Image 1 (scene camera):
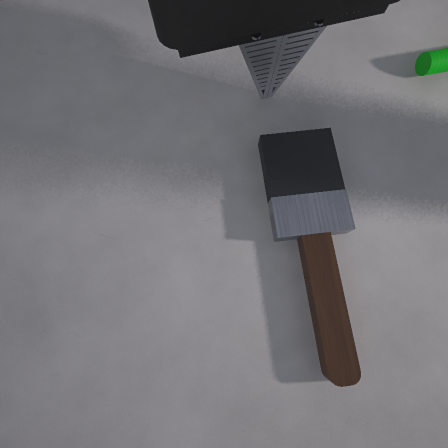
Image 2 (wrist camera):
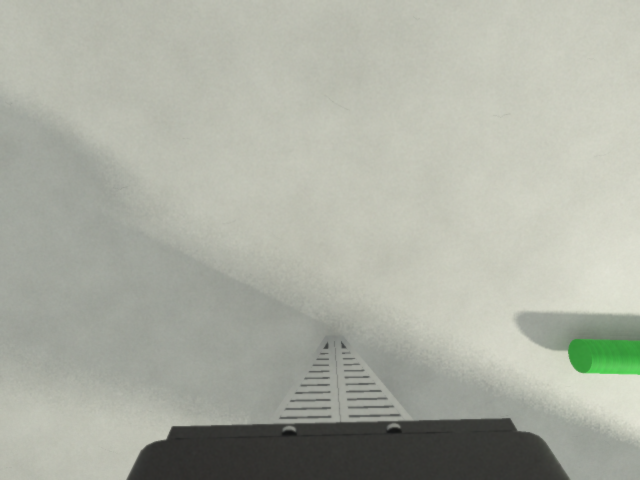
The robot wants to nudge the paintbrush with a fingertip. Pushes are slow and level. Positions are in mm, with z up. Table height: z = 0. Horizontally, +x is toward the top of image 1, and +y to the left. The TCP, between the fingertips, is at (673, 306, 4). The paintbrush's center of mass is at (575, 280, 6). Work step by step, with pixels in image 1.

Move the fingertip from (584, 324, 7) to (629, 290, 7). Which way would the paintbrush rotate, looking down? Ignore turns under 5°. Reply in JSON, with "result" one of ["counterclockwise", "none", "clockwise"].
Center of mass: (311, 224)
Path: (242, 210) to (292, 146)
Looking along the push, its line passes 40 mm left of the center of mass.
Pushing on the left turns it clockwise.
Answer: {"result": "clockwise"}
